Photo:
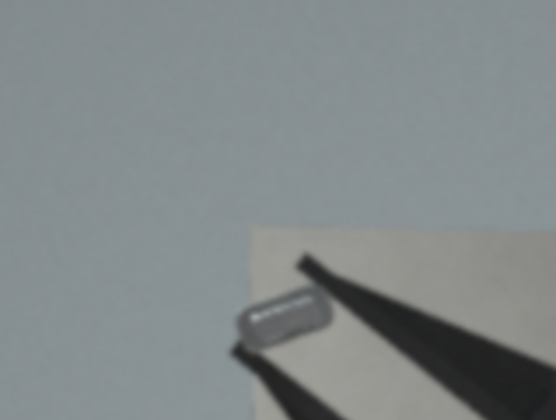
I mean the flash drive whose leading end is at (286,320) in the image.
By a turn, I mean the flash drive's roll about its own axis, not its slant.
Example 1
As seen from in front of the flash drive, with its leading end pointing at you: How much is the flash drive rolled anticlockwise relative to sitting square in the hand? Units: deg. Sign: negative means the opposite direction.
-32
